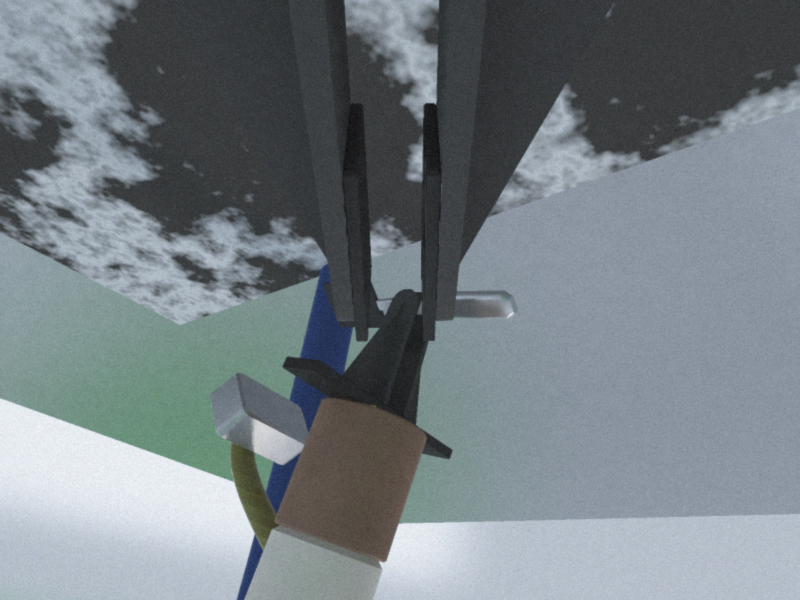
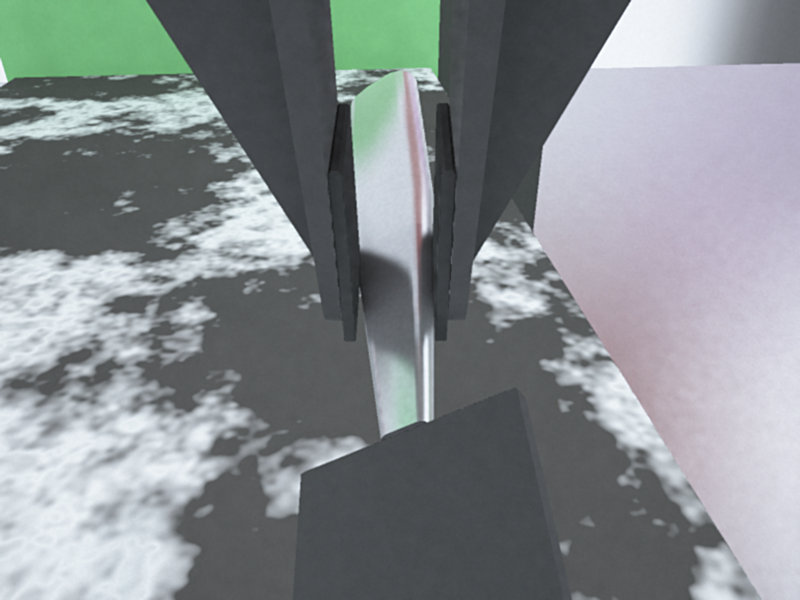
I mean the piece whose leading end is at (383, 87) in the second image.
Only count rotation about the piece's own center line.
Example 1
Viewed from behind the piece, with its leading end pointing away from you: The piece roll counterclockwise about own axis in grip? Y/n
yes
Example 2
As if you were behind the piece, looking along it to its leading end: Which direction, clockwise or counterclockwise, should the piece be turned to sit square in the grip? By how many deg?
31.2° clockwise
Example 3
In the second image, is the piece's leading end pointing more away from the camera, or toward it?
away
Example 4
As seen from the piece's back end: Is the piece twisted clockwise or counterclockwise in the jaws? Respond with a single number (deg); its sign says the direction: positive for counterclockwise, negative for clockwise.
31.2
